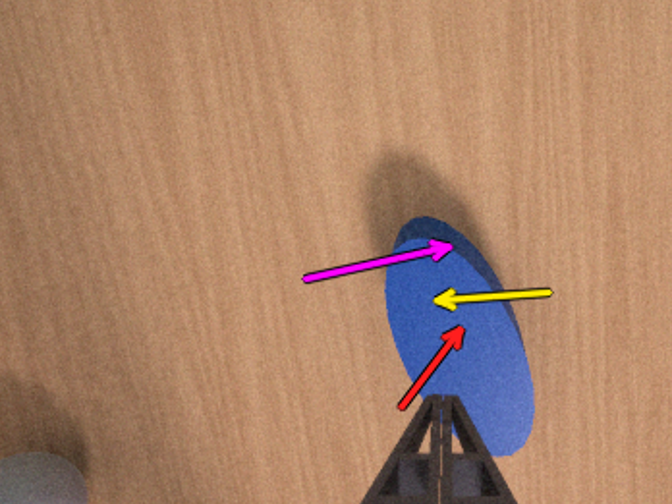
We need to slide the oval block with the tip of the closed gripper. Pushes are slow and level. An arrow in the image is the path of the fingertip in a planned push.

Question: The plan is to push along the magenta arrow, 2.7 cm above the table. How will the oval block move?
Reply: It slides, and turns clockwise by about 25° (seen from above).

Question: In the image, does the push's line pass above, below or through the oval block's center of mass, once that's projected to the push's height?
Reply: Above it

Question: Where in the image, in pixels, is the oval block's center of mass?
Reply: (461, 335)

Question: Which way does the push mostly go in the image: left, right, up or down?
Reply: right

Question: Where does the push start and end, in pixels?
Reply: From (305, 279) to (448, 247)
